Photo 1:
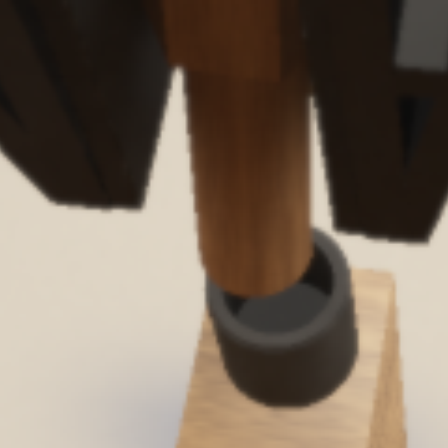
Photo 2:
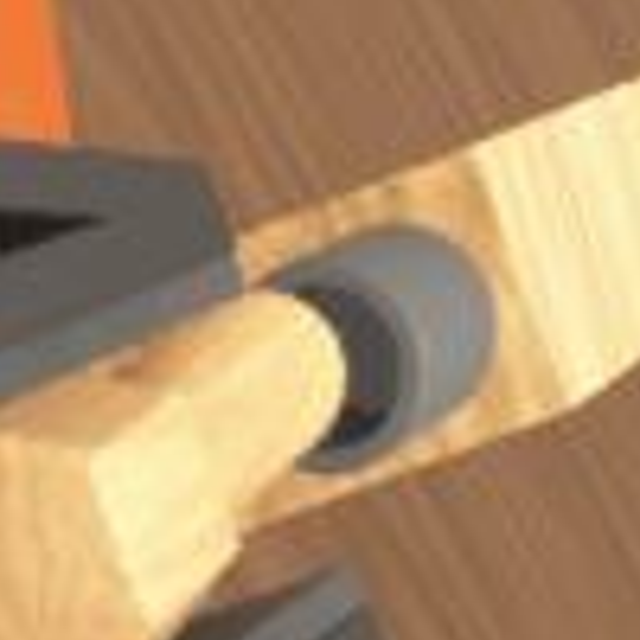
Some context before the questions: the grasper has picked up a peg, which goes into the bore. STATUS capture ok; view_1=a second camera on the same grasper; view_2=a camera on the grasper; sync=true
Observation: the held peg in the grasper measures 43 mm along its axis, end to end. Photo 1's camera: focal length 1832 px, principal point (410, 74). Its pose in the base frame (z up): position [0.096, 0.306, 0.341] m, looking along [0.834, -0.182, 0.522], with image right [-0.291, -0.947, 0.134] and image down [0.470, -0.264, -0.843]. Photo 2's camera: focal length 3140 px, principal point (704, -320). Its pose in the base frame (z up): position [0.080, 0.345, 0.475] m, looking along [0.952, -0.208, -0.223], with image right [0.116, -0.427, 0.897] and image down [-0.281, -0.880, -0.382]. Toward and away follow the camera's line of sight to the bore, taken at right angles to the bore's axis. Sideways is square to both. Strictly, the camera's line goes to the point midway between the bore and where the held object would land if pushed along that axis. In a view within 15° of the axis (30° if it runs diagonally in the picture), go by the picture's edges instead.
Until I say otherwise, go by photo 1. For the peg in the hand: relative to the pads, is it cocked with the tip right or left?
Left
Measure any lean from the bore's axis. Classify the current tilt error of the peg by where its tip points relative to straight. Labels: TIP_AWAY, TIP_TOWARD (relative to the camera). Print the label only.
TIP_TOWARD
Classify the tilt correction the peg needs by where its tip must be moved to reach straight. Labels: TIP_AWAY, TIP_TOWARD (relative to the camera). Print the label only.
TIP_AWAY
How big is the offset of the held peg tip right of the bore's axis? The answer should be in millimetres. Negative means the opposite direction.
-1.3
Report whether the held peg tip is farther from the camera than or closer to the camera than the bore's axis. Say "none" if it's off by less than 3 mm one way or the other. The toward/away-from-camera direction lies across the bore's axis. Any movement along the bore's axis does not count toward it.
none
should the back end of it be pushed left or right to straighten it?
left
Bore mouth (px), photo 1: (277, 282)
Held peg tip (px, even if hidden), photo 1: (255, 254)
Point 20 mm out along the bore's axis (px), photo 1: (253, 163)
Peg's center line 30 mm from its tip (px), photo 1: (243, 10)
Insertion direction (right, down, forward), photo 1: [0.03, 0.53, 0.85]
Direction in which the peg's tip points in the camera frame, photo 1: [-0.04, 0.62, 0.79]
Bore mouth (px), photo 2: (322, 367)
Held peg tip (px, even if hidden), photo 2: (266, 371)
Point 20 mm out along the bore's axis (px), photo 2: (174, 448)
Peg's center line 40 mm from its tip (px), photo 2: (11, 575)
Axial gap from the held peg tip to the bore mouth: 5.9 mm
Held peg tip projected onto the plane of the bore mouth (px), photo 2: (306, 350)
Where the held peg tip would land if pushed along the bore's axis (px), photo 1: (262, 286)
